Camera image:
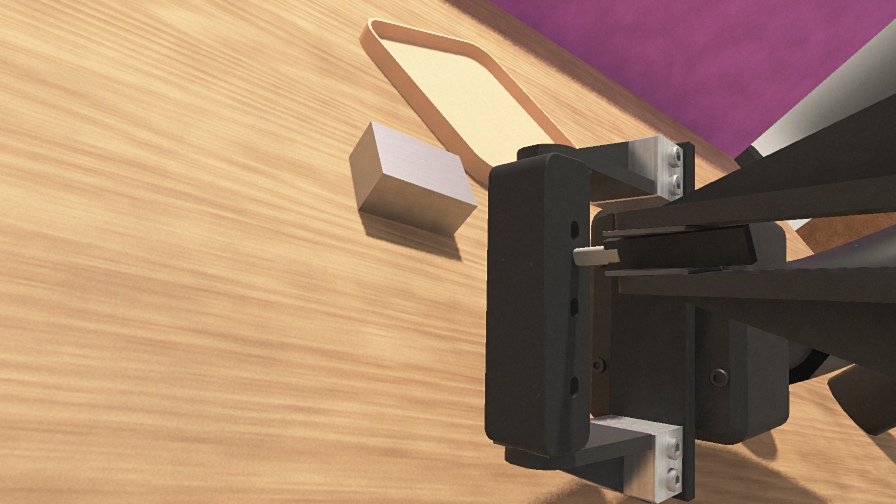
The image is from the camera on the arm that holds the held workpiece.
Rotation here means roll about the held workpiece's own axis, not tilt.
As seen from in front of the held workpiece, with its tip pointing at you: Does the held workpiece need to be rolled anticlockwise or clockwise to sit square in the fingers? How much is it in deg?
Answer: 17 degrees anticlockwise
